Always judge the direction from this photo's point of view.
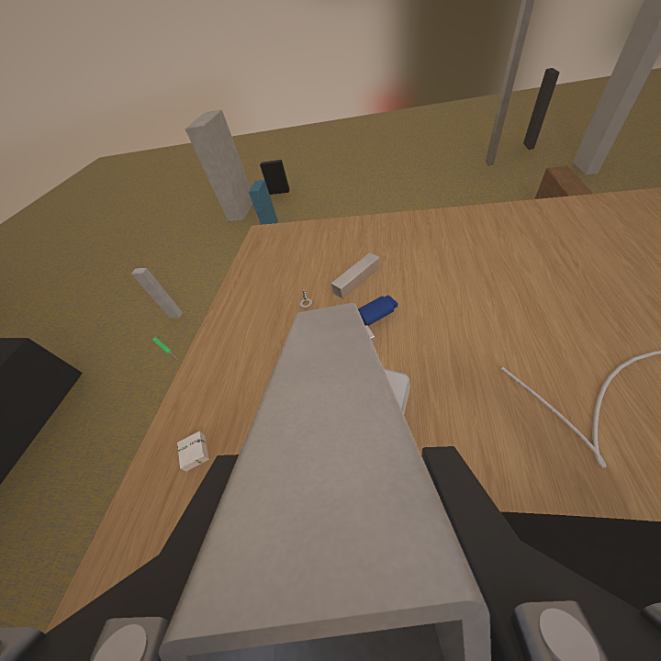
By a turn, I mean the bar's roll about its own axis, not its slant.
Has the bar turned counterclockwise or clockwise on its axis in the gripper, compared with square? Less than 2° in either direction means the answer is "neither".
Counterclockwise
